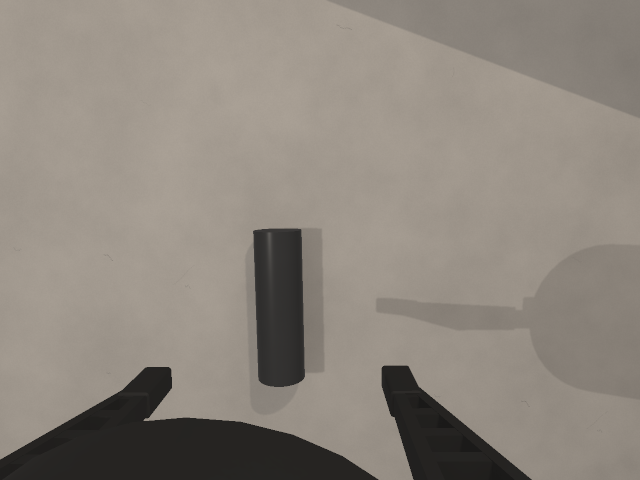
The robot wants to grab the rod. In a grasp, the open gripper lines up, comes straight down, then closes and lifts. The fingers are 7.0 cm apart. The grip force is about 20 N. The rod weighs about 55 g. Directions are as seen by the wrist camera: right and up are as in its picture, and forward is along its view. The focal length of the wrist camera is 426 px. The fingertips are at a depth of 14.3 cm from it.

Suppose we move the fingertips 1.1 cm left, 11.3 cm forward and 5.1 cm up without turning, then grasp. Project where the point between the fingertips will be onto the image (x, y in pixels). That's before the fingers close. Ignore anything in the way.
(277, 231)

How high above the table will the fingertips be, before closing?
1.7 cm

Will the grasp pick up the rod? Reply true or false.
true

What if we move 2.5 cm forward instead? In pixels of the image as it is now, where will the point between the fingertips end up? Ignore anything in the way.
(283, 356)
